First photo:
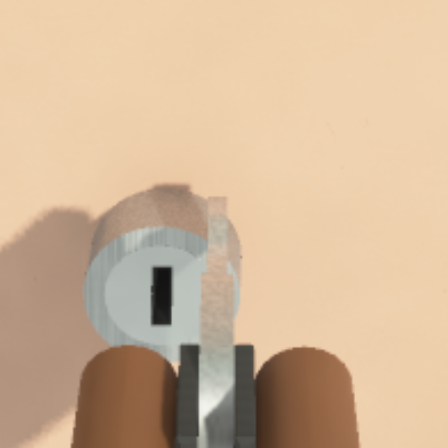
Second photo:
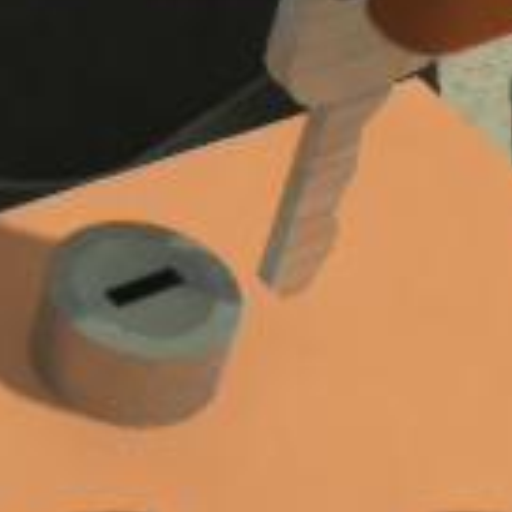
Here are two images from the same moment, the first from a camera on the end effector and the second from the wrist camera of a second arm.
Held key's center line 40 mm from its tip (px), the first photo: (216, 412)
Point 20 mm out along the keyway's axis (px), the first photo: (151, 389)
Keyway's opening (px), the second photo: (144, 287)

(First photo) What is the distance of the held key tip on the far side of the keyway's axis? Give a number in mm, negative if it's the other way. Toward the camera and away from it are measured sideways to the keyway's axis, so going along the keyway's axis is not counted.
-13.5

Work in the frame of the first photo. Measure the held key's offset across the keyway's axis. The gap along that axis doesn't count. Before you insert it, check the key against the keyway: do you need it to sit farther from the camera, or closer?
Farther
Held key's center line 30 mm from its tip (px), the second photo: (363, 64)
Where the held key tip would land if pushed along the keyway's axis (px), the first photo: (217, 204)
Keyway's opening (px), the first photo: (161, 296)
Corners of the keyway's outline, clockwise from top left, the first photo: (151, 265), (172, 266), (171, 326), (151, 325)
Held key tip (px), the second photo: (287, 289)

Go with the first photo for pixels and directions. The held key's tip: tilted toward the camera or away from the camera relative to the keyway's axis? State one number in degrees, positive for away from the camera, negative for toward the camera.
-2

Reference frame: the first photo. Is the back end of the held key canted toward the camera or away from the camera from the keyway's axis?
Away
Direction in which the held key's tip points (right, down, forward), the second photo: [-0.28, 0.66, 0.70]
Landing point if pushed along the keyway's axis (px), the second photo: (287, 291)

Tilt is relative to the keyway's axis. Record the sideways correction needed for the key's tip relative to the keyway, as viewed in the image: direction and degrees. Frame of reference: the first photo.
Right, 2°
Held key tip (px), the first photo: (217, 205)

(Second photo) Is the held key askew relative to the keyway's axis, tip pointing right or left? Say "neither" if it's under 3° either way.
neither
